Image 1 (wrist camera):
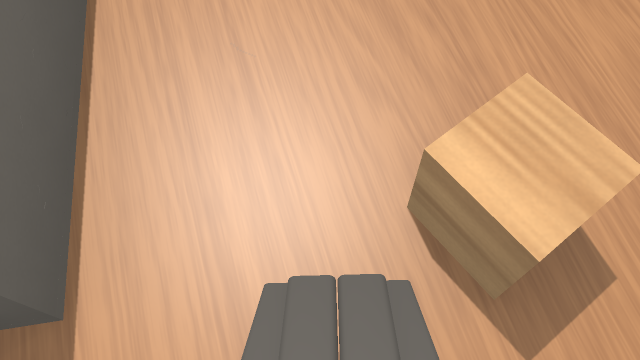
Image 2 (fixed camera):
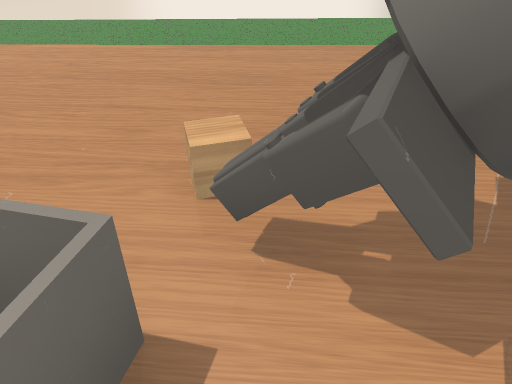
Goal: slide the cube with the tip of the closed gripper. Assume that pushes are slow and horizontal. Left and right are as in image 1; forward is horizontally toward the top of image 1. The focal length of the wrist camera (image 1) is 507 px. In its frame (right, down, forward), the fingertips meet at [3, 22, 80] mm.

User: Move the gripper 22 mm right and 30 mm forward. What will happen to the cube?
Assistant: It slides, and turns clockwise by about 30° (seen from above).

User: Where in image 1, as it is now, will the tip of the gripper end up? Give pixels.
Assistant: [454, 153]

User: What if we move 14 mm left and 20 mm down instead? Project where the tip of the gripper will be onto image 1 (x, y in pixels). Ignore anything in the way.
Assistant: [268, 342]
